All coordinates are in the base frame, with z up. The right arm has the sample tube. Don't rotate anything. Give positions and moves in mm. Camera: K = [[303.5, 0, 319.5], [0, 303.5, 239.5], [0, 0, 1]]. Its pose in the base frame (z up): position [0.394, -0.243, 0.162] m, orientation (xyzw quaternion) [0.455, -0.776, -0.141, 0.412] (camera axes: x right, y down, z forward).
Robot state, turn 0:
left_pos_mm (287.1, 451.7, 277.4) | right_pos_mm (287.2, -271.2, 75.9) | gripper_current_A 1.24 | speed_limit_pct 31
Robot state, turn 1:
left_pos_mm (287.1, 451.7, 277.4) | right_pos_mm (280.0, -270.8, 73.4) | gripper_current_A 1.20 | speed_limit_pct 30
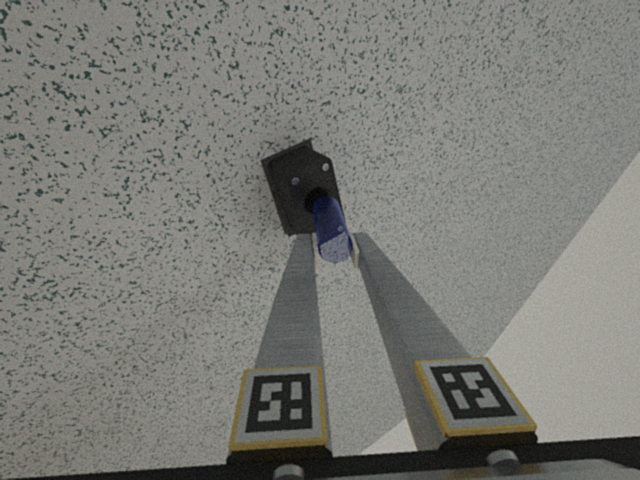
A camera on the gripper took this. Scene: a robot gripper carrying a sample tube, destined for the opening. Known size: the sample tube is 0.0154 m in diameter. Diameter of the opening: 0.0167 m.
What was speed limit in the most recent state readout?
30%
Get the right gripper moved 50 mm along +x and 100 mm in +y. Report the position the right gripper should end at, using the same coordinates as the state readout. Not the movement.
(330.0, -170.8, 73.4)
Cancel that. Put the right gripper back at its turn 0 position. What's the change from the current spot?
(7.2, -0.4, 2.5)
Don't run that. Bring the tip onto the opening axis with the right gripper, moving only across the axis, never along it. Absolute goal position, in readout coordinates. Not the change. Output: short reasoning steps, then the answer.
Now at (280.0, -270.8, 73.4)
Move by (0.0, -0.1, 0.0)
x: 280.0 + 0.0 = 280.0
y: -270.8 - 0.1 = -270.9
z: 73.4 + 0.0 = 73.4
So: (280.0, -270.9, 73.4)
